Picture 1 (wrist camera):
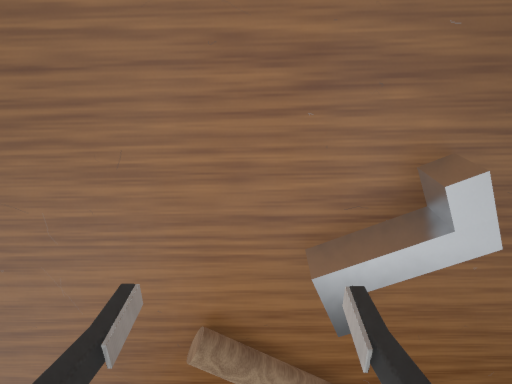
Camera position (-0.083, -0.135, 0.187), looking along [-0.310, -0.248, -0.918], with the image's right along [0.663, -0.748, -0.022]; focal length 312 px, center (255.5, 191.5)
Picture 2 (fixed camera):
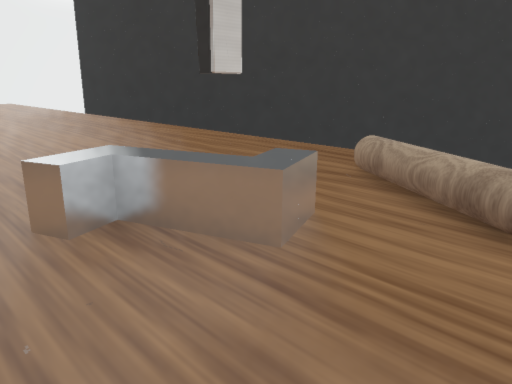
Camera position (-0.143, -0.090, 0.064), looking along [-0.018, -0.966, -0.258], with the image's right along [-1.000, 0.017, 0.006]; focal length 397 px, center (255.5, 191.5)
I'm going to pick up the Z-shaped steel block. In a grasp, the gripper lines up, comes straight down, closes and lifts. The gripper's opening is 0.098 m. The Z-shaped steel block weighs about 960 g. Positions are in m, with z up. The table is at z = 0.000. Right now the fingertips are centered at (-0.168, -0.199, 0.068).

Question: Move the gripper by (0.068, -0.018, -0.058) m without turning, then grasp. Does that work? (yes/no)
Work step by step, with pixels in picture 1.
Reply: Open fingertips: (263, 178) and (426, 179)
Their height above the table: 0.011 m
Way in: a finger hits the Z-shaped steel block at (451, 184).
Answer: no
